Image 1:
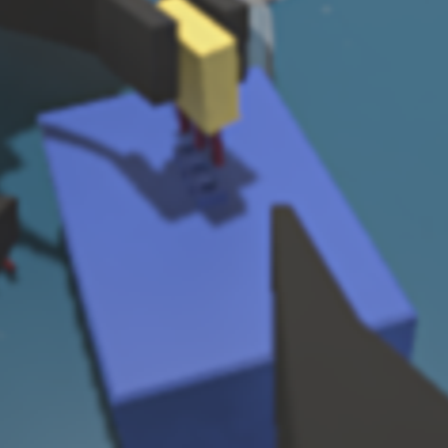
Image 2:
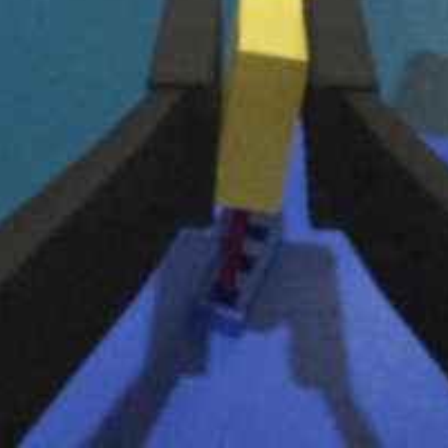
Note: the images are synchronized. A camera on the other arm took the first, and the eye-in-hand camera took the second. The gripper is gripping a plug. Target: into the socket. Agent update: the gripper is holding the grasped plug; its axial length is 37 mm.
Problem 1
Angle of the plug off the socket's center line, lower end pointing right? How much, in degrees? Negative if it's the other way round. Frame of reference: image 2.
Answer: -2

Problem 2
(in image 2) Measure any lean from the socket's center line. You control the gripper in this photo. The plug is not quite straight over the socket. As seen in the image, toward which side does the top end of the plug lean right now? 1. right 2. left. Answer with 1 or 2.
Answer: 1
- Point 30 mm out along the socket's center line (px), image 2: (269, 84)

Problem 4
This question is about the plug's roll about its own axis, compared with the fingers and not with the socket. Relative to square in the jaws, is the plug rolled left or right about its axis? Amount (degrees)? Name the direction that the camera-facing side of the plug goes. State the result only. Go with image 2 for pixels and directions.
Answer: 0 degrees
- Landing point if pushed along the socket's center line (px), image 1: (202, 158)
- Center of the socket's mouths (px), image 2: (240, 260)

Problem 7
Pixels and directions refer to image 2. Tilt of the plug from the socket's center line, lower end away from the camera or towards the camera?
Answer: Towards

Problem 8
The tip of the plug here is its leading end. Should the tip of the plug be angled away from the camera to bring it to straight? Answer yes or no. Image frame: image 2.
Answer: yes
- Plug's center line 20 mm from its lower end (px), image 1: (194, 83)

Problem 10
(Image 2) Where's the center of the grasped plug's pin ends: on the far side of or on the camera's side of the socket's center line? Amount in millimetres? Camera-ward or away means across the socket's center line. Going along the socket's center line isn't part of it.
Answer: Camera's side, 2 mm

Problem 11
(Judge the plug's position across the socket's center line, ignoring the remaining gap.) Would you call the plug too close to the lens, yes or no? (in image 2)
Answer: Yes
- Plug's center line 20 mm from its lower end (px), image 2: (251, 127)
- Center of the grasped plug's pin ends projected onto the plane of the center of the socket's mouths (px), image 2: (224, 268)
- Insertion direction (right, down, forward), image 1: [0.03, 0.76, 0.65]
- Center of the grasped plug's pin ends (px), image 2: (227, 247)

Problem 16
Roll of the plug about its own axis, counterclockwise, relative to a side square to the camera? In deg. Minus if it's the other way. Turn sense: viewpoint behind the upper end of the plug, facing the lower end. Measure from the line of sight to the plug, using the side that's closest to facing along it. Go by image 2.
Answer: +5

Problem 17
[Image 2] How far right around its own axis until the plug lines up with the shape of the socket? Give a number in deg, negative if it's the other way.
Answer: -16

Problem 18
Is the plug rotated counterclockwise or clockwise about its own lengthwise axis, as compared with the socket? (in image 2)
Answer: Counterclockwise
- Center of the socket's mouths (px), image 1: (198, 166)

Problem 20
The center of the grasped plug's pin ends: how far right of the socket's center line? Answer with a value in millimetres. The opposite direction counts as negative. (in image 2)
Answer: -2

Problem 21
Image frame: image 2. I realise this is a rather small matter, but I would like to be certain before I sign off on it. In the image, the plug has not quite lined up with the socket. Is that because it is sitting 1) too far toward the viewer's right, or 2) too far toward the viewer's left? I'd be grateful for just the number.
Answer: 2
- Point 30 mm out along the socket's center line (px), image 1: (189, 67)
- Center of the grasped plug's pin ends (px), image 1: (201, 147)
